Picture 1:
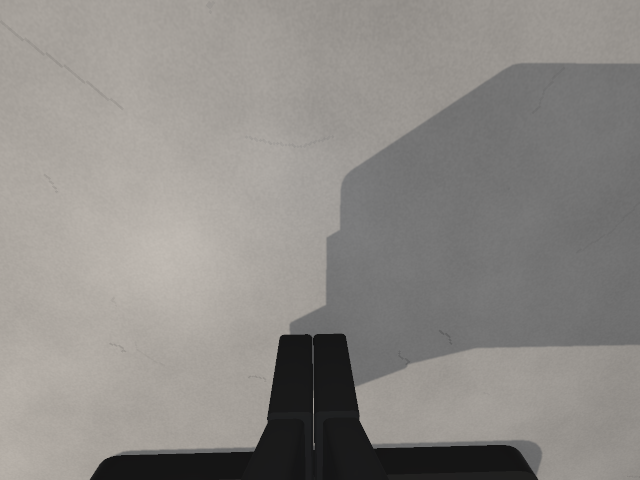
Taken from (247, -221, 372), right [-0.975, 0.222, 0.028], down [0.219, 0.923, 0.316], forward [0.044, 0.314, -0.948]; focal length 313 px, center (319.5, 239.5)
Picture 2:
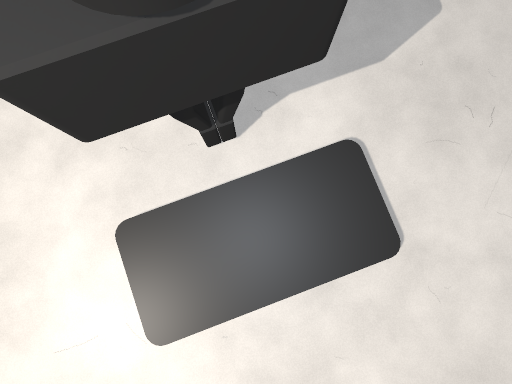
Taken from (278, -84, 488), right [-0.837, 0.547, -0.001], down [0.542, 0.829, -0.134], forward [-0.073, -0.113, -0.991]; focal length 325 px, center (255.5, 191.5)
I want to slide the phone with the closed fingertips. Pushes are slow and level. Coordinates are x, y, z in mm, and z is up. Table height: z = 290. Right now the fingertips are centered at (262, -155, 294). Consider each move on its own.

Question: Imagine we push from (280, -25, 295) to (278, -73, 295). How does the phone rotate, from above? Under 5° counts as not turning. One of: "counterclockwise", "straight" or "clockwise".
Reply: straight

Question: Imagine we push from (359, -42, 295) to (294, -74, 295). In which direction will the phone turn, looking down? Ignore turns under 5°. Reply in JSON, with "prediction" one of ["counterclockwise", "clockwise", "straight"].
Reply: {"prediction": "clockwise"}

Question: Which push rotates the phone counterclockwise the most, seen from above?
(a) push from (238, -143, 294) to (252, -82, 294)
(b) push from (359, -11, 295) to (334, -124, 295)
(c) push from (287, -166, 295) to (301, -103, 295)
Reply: (c)

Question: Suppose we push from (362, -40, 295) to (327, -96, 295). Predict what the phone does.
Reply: It slides, and turns clockwise by about 30° (seen from above).

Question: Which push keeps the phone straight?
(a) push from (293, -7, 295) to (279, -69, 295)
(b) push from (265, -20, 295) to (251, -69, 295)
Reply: (a)

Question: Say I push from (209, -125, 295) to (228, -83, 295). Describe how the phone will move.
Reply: It slides, and turns clockwise by about 20° (seen from above).
